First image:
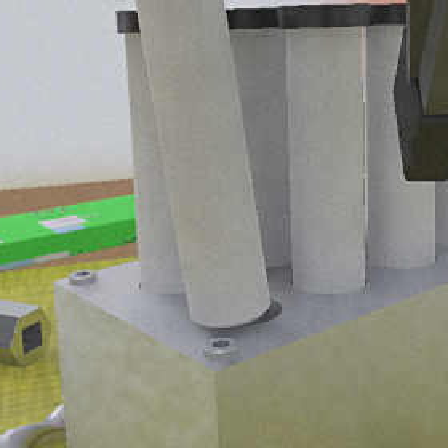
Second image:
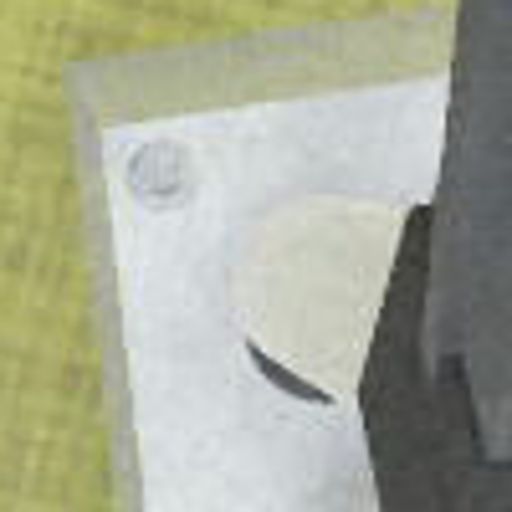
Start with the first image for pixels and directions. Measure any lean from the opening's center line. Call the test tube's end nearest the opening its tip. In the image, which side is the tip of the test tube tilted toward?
Right

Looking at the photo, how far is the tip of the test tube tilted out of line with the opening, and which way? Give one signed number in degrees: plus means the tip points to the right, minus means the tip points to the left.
7°

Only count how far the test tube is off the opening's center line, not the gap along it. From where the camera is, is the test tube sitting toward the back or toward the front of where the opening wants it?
front

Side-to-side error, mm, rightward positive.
-2 mm

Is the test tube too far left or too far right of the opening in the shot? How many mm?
Left, 2 mm

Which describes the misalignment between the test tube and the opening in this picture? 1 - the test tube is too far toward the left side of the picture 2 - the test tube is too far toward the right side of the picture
1
